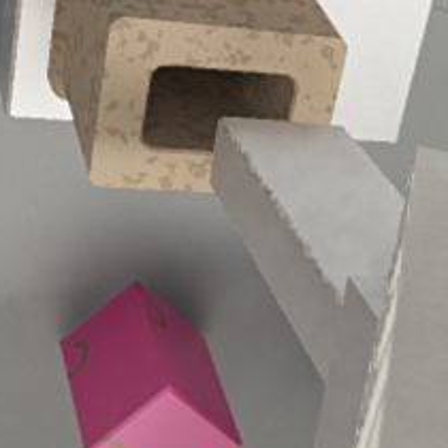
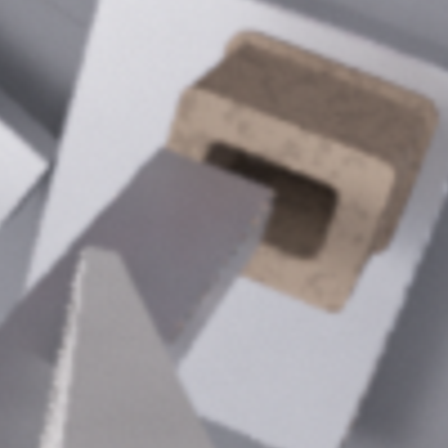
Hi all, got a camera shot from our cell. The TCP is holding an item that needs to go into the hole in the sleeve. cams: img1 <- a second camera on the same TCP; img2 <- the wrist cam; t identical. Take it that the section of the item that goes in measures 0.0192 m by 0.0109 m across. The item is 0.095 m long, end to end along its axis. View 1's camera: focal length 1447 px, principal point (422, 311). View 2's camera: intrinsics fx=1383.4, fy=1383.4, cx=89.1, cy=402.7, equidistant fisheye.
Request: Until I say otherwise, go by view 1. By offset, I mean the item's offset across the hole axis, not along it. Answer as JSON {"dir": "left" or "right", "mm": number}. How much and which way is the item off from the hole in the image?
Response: {"dir": "right", "mm": 4.9}

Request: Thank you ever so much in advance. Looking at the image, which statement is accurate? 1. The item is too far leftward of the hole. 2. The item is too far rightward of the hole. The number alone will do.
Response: 2

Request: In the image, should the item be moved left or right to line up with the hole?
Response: Left

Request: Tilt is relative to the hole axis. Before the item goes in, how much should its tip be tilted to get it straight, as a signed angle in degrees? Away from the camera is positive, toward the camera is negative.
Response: -5°

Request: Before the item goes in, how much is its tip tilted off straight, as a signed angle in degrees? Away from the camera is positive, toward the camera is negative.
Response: +5°

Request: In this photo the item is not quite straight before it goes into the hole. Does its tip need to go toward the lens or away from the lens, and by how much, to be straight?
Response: Toward the lens, 5°

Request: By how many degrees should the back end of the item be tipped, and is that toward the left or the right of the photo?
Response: 4°, toward the left.

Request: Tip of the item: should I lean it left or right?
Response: Right.

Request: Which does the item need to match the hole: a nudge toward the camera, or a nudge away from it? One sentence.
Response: It needs a nudge toward the camera.

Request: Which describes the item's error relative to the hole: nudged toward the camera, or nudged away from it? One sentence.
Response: It's nudged away from the camera.

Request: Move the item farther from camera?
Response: No
